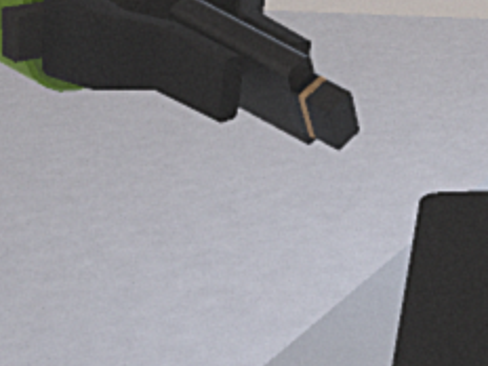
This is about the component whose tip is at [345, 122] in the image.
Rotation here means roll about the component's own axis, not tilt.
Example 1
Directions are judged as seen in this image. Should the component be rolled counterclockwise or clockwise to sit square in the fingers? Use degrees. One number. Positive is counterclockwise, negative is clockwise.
-28
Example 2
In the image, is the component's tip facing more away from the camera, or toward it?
toward
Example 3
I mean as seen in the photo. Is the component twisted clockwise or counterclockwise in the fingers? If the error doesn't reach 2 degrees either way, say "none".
counterclockwise
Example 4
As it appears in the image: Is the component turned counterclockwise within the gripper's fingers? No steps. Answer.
yes
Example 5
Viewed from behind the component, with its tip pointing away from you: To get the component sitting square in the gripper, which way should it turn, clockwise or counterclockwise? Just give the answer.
counterclockwise
